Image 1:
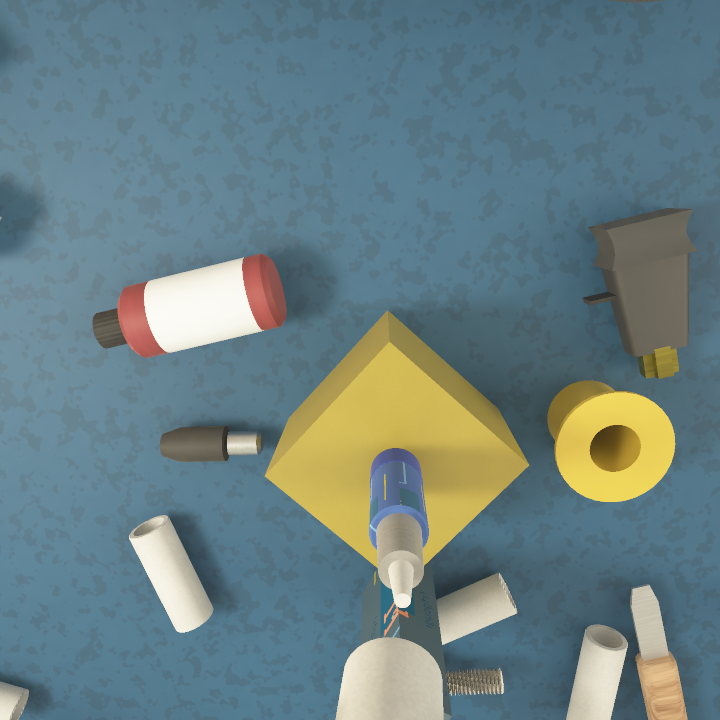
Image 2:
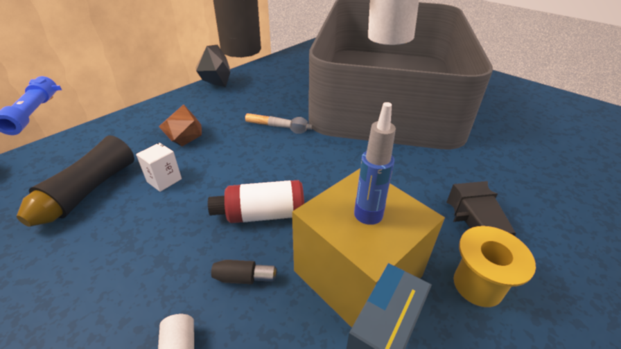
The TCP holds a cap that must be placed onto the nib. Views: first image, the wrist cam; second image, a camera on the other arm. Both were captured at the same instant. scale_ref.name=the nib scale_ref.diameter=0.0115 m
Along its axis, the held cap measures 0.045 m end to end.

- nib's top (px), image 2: (387, 104)
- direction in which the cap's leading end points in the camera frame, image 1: [0.10, -0.25, 0.96]
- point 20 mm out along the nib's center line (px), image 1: (406, 668)
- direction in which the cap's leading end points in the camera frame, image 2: [0.04, 0.77, 0.64]

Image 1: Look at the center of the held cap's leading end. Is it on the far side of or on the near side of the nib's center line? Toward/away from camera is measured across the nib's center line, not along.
near side

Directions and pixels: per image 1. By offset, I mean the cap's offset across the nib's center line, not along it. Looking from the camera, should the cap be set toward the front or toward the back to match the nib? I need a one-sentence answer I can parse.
It should be set toward the back.

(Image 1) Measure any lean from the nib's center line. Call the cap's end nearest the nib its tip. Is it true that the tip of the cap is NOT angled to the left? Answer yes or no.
yes

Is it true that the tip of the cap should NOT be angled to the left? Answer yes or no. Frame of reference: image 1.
no
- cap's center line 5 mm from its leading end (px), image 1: (391, 701)
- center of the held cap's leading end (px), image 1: (392, 678)
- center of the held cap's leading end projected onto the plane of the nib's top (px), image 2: (380, 100)
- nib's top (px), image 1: (402, 600)
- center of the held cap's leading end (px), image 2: (390, 37)
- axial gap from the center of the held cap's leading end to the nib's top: 26 mm
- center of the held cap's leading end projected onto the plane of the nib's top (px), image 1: (390, 587)
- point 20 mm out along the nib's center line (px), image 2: (395, 56)

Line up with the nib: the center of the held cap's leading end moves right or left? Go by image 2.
right

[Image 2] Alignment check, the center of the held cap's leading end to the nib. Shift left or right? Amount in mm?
3 mm right
